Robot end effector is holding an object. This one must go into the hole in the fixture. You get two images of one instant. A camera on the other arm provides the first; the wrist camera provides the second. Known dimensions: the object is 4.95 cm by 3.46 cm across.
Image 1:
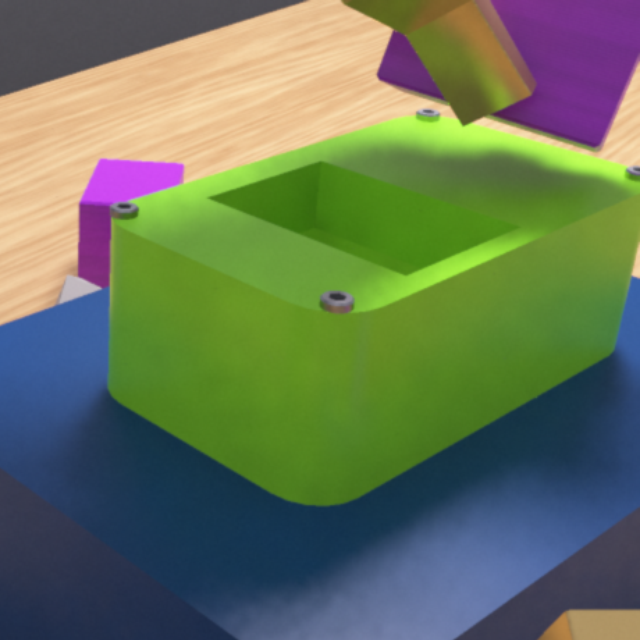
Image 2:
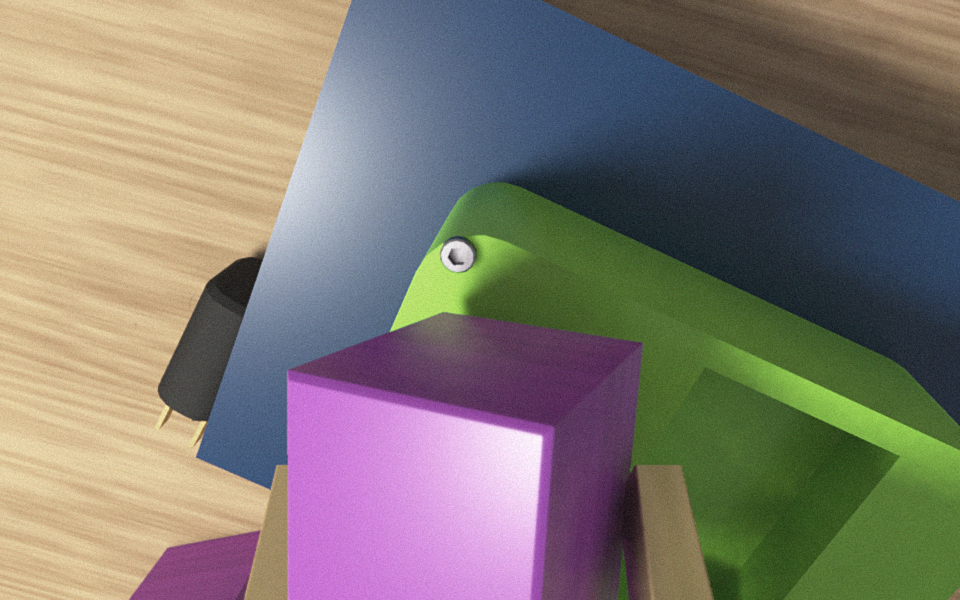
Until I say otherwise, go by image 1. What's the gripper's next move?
Swing the object's tail end 13.1° left and 17.5° to the near side, pivoting on its leading end. Twist it 23.7° clockwise, as seen from its tail end. Move the object 25 mm left and 33 mm to the near side. Then slide it straight in.
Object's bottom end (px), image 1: (489, 117)
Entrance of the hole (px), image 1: (359, 212)
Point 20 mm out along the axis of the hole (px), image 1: (369, 123)
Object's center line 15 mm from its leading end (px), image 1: (515, 53)
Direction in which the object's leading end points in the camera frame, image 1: [-0.30, 0.92, 0.24]
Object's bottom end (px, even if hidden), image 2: (529, 466)
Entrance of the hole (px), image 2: (723, 521)
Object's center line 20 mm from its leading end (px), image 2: (479, 515)
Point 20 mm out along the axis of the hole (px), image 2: (747, 598)
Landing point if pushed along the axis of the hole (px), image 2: (532, 424)
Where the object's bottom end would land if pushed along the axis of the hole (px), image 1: (480, 173)
